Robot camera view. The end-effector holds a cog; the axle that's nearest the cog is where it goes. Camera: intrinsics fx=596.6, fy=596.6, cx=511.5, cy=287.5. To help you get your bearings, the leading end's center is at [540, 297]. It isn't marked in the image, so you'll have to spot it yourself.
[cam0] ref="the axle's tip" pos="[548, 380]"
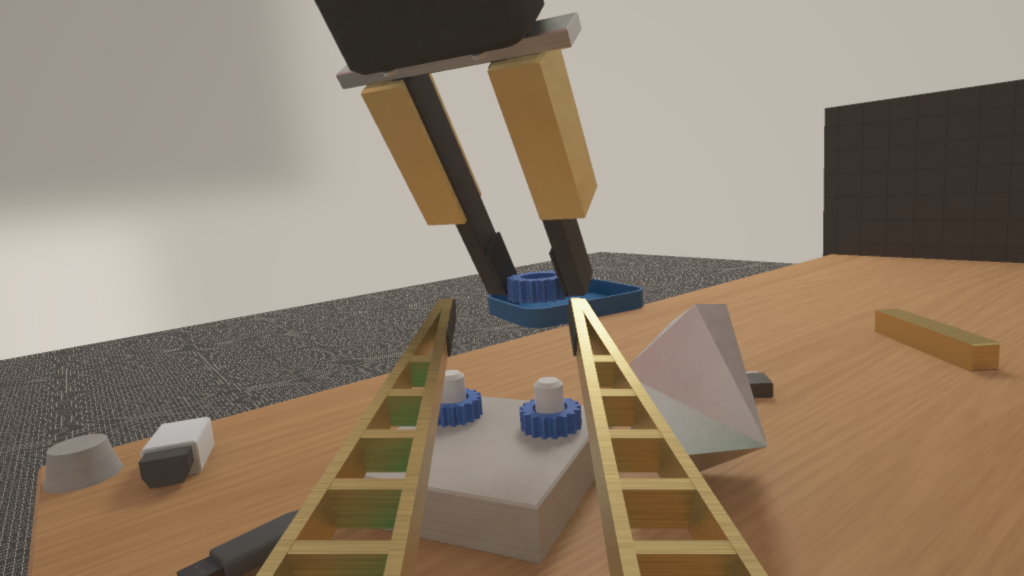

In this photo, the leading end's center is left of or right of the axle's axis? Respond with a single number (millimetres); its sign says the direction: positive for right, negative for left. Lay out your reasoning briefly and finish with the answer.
Leading end at [540, 297], axle at [548, 380]
Gap along the axis ≈ 38.6 mm
Pushed straight on, it lands at [545, 379]
Its miss has a component of 2.0 px left
Scale that way ≈ 2.19 px/mm
Offset = 2.0 / 2.19 = 0.9 mm
Answer: -0.9

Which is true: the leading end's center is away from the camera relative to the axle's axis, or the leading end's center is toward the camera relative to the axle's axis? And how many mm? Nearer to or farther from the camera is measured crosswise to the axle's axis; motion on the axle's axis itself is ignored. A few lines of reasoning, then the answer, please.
Leading end at [540, 297], axle at [548, 380]
Gap along the axis ≈ 38.6 mm
Pushed straight on, it lands at [545, 379]
Its miss has a component of 0.6 px away from the camera
Scale that way ≈ 0.71 px/mm
Offset = 0.6 / 0.71 = 0.8 mm
Answer: Away, 0.8 mm

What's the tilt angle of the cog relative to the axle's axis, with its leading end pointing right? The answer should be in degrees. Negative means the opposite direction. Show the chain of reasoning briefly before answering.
Leading end at [540, 297]
10 mm back along its center line: [538, 275]
If it were straight, that would be at [538, 275]
The difference has a component of 0.0 px right
At about 2.25 px/mm, that's 0.0 / 2.25 = 0.0 mm
Its tail end leans asin(0.0 / 10) = 0° that way
Answer: 0

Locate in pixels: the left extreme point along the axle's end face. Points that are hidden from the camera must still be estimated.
[537, 380]

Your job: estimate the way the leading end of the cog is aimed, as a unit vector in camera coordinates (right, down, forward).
[0.08, 0.98, 0.17]
